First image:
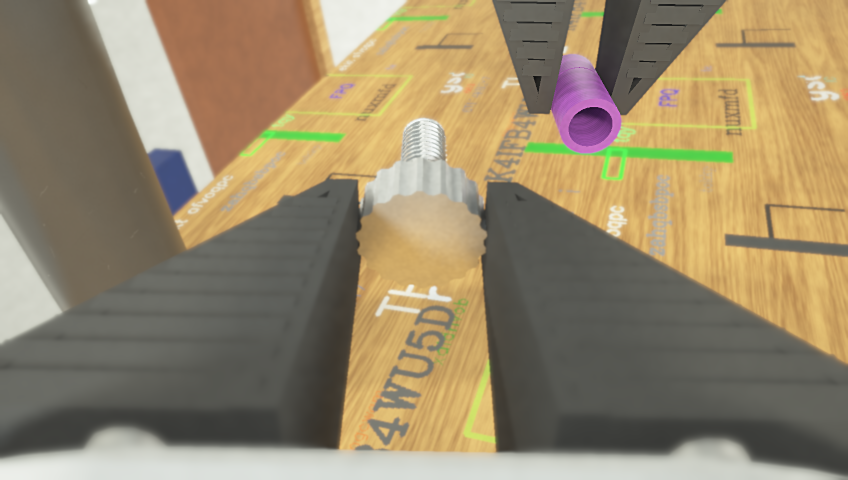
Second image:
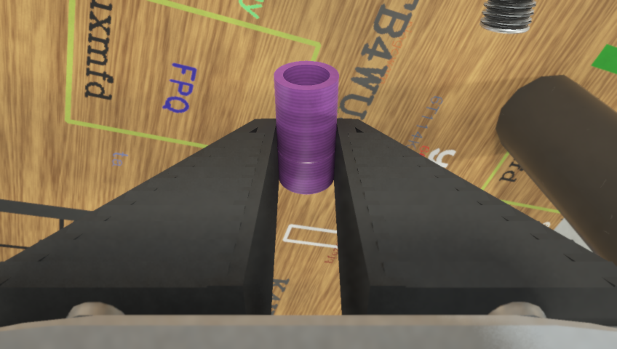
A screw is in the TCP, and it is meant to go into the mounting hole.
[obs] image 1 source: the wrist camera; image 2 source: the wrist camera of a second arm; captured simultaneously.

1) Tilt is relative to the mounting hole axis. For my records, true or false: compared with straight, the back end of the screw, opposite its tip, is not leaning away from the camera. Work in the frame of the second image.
False
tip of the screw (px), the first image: (424, 135)
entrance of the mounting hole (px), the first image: (590, 126)
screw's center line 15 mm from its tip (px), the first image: (422, 186)
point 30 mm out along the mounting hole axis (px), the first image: (630, 214)
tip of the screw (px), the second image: (503, 27)
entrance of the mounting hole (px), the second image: (306, 74)
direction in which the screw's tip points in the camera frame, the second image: [0.00, 0.84, 0.54]
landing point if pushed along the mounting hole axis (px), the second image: (489, 80)
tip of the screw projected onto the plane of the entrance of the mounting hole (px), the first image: (424, 112)
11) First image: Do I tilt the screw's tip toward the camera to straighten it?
No.
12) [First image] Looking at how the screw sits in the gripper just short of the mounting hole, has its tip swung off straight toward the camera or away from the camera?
Its tip has swung 5° toward the camera.
